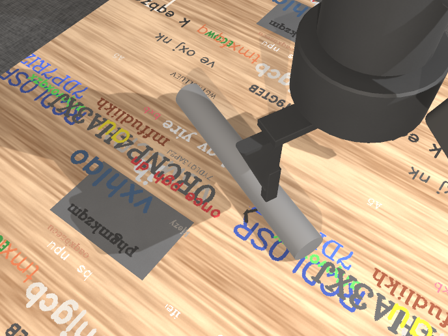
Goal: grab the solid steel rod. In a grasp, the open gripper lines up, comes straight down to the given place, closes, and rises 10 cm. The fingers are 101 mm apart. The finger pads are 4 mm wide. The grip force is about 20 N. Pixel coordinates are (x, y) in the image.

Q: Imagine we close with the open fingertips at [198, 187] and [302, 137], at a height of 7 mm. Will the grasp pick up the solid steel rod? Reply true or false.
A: true
